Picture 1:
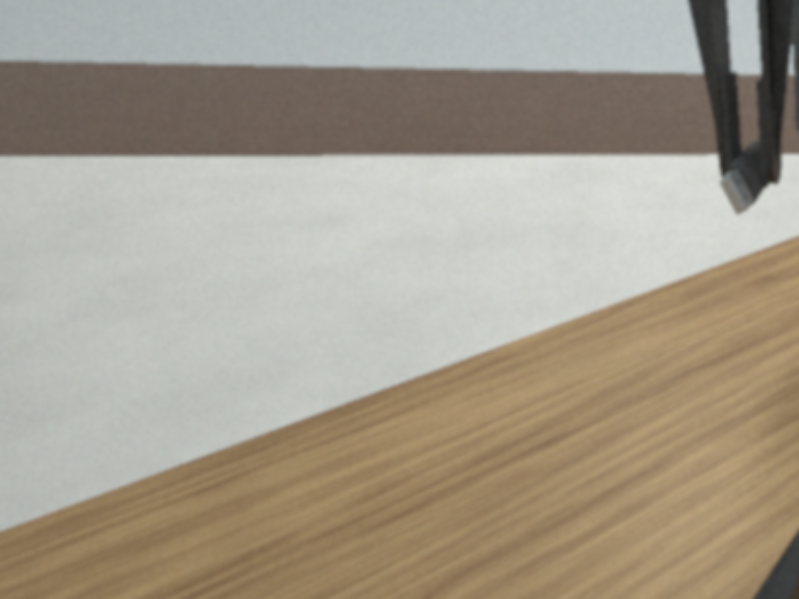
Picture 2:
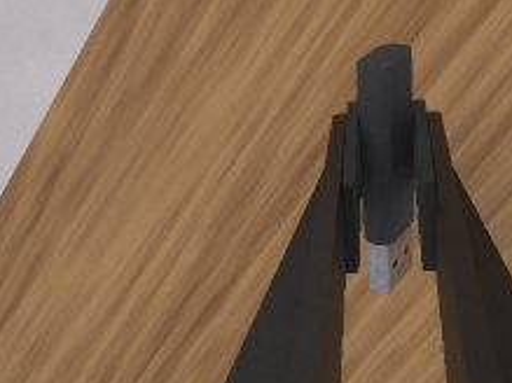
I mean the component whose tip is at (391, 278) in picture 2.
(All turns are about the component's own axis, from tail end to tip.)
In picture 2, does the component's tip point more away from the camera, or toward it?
Away
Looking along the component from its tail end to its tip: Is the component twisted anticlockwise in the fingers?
No
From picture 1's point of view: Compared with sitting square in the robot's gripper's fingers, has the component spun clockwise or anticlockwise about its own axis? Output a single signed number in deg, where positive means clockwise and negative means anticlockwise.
-26
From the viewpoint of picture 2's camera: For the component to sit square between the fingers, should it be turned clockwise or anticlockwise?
Anticlockwise
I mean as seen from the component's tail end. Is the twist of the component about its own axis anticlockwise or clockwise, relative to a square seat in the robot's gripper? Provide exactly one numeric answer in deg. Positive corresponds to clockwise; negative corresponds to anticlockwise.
26
